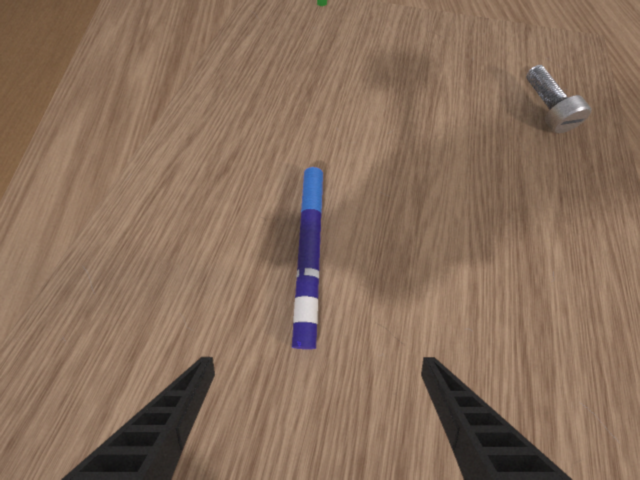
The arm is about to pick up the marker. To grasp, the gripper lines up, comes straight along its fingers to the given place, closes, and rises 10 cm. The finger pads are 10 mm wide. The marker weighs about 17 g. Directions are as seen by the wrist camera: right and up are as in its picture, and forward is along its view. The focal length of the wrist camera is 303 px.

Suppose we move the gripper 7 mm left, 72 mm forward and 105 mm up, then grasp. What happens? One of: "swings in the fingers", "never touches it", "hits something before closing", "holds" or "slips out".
never touches it

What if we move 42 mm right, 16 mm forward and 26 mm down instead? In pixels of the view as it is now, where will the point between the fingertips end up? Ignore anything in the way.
[401, 405]

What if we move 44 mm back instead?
[317, 426]
